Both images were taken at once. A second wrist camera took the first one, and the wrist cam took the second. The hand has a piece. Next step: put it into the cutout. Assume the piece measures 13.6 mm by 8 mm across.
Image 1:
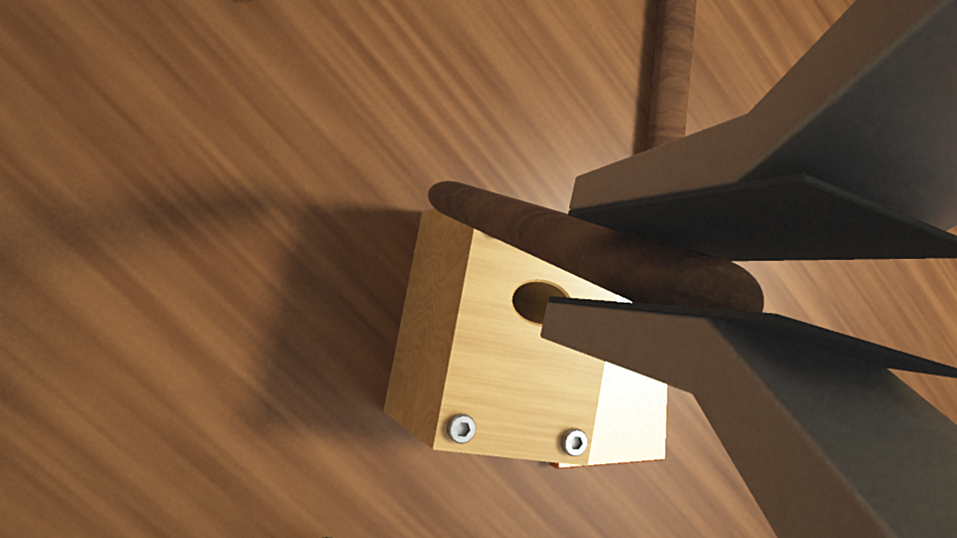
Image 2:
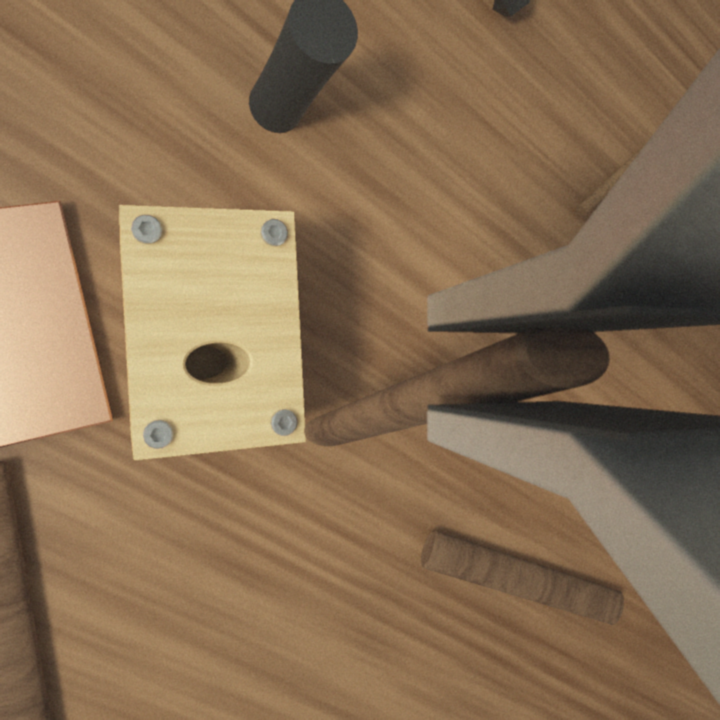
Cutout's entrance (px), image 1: [542, 303]
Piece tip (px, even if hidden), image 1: [455, 199]
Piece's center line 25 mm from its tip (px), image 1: [493, 214]
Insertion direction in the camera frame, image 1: [-0.38, 0.00, 0.93]
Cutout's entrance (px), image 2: [218, 363]
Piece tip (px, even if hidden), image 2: [328, 430]
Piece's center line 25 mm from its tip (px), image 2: [364, 419]
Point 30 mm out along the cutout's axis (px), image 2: [241, 363]
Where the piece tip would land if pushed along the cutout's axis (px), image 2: [327, 430]
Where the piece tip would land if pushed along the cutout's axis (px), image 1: [454, 200]
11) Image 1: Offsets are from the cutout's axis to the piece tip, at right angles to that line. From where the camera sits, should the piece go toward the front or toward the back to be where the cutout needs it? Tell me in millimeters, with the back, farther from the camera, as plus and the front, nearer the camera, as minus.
+21.0 mm
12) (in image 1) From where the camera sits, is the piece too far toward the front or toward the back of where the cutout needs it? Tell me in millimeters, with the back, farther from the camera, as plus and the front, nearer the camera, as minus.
-21.0 mm
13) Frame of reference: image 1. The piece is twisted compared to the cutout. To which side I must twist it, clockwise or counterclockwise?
Counterclockwise
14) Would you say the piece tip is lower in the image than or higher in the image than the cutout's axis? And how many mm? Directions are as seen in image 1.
24.8 mm higher
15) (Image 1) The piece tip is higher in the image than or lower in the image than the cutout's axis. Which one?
Higher
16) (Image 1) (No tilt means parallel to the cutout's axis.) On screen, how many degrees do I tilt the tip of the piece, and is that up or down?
11°, down
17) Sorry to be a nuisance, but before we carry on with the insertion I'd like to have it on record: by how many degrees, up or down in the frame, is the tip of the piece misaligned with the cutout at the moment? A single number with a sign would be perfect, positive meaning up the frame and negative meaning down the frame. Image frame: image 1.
+11°
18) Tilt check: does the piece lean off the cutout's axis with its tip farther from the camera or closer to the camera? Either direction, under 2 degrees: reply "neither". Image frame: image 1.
Farther
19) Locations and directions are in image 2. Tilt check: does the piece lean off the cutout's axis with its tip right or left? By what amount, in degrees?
0 degrees
